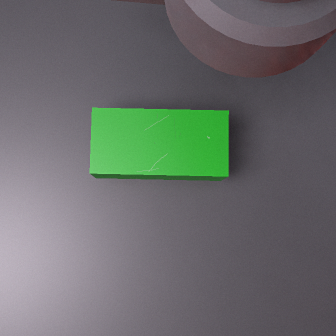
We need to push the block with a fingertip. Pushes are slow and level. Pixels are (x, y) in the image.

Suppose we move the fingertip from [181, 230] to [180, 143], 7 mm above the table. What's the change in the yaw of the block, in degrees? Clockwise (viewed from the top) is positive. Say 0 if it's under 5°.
-24
